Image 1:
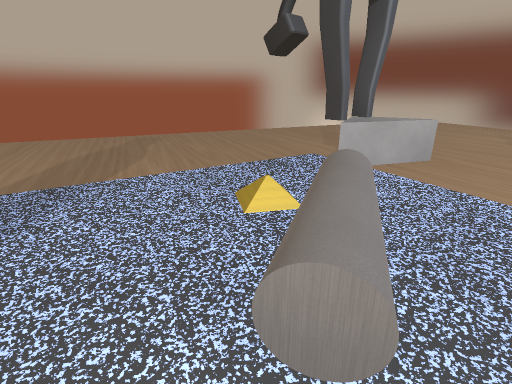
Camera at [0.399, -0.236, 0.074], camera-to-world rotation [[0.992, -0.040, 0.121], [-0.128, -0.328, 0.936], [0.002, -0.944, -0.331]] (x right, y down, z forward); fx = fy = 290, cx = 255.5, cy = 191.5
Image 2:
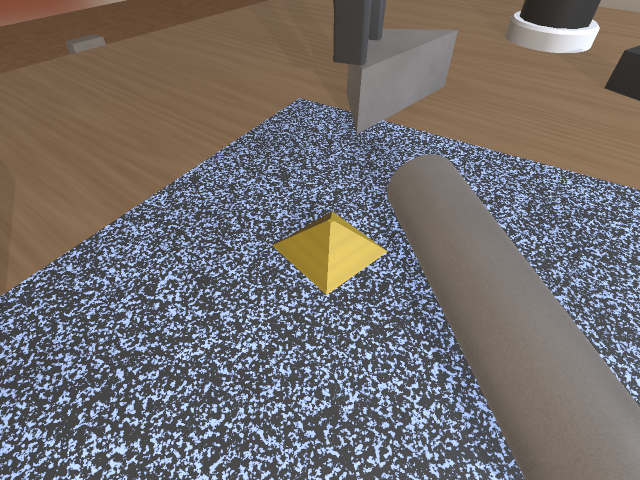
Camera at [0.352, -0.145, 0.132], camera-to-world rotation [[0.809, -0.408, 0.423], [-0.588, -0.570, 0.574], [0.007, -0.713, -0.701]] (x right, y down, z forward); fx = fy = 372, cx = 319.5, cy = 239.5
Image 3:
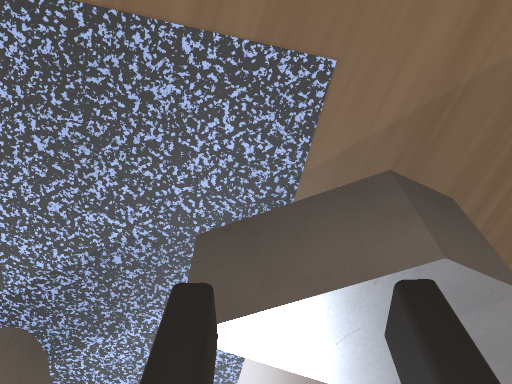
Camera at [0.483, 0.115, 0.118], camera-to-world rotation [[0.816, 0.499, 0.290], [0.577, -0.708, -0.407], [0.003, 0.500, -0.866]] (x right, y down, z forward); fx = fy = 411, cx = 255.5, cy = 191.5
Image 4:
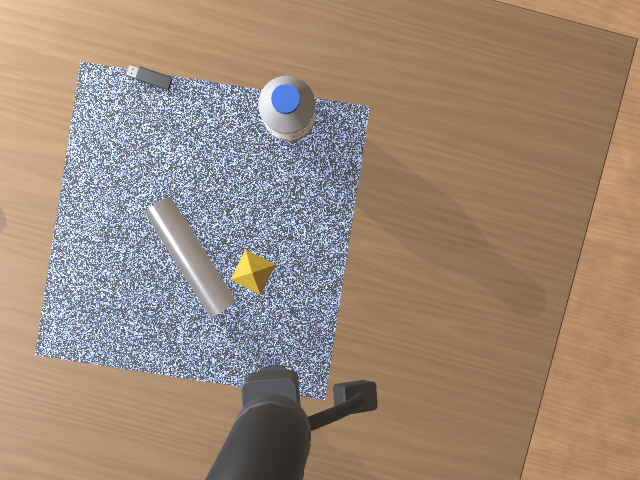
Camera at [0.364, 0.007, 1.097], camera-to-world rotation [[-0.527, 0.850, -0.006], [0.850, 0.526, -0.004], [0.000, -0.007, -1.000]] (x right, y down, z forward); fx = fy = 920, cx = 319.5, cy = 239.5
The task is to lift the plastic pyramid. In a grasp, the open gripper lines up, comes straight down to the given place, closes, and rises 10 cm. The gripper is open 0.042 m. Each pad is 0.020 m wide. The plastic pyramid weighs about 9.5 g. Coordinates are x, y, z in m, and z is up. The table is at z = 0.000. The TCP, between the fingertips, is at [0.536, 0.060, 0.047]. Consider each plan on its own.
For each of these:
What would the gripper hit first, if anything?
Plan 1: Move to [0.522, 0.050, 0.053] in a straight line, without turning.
Nothing
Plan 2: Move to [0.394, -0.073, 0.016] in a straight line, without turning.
The trapezoidal solid steel block
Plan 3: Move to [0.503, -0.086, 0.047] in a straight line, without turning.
Nothing
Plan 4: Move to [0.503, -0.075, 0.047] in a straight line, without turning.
Nothing
